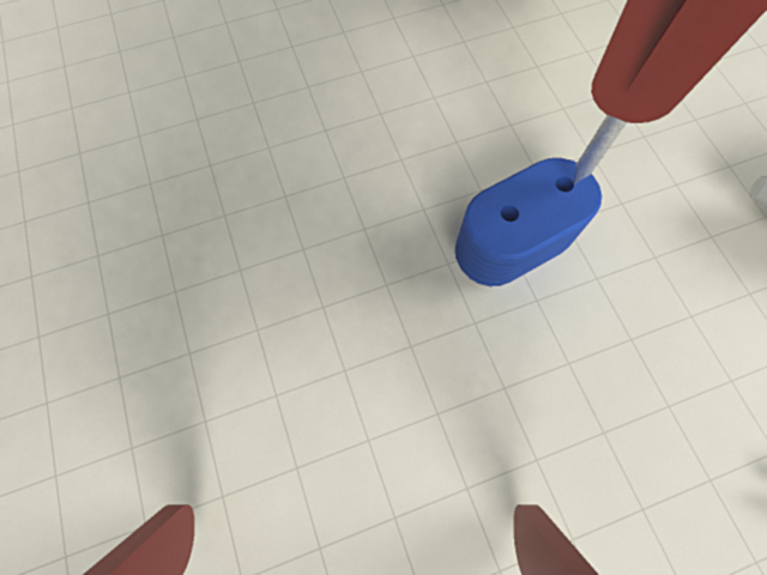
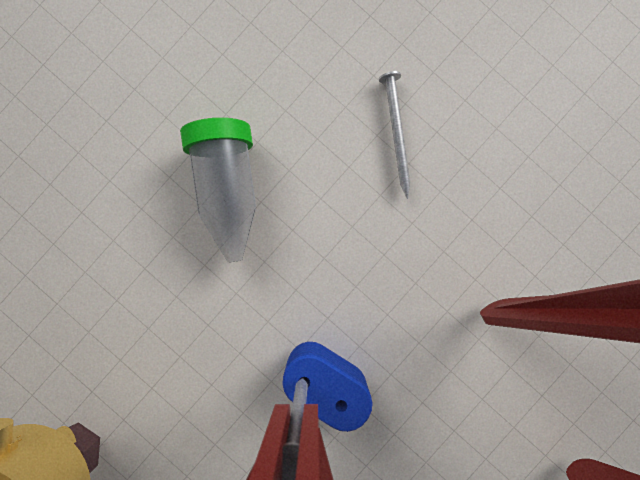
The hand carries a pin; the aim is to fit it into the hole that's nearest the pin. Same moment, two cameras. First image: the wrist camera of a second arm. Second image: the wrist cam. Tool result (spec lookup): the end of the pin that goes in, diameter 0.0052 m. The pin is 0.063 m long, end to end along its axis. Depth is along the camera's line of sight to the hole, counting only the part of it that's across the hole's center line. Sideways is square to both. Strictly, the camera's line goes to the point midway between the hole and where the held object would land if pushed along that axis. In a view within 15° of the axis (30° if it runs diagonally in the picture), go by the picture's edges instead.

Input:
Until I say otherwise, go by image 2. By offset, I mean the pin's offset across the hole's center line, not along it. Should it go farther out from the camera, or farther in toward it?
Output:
Farther out from the camera, 2.2 mm.
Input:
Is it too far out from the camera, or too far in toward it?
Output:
Too far in toward the camera, 2.2 mm.
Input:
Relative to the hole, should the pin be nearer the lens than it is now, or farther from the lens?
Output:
Farther
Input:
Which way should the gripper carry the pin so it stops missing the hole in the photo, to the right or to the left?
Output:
It should carry it to the right.
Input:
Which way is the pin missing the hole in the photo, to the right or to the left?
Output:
It's missing it to the left.
